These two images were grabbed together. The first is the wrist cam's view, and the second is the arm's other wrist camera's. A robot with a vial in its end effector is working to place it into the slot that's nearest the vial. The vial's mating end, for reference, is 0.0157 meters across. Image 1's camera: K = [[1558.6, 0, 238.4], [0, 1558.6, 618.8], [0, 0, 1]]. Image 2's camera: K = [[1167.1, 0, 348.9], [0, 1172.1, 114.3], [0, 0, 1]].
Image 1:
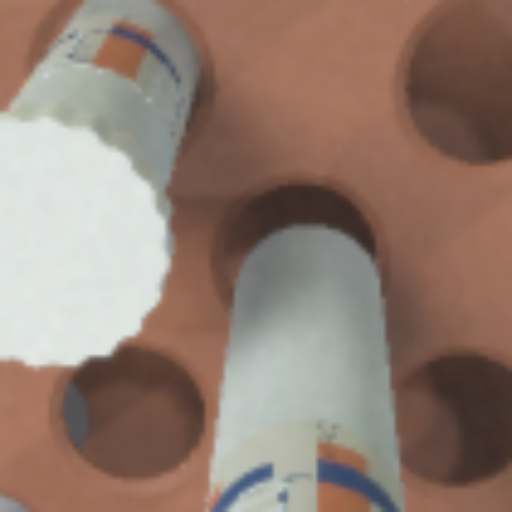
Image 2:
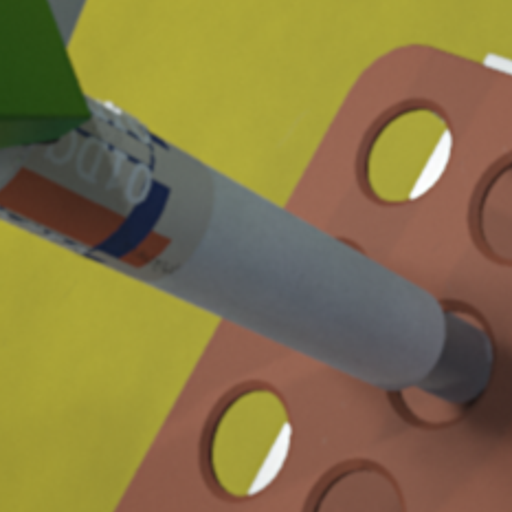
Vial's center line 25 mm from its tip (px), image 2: [300, 286]

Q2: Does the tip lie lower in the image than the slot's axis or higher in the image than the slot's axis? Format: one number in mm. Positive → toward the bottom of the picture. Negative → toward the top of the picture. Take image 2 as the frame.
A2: -0.8

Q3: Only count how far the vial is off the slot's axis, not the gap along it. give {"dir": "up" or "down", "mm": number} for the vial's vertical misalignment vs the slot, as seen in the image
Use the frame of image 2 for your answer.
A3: {"dir": "up", "mm": 0.8}
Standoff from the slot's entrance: 11.1 mm
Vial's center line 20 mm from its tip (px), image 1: [307, 364]
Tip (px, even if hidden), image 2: [403, 339]

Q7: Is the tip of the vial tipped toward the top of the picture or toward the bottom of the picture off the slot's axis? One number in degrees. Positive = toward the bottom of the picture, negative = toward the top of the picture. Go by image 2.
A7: 0
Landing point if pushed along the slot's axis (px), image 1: [308, 261]

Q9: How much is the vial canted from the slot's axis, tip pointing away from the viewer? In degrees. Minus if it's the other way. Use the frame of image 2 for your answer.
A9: 0
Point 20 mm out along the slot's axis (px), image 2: [364, 325]
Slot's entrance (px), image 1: [299, 262]
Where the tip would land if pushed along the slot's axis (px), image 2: [443, 359]
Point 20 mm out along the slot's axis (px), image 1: [298, 325]
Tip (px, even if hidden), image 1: [307, 294]
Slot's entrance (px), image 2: [438, 363]

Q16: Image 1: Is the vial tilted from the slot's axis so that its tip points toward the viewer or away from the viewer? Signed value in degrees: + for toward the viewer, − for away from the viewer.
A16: 0

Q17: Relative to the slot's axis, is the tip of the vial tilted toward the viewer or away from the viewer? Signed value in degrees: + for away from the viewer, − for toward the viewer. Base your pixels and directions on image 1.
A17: 0
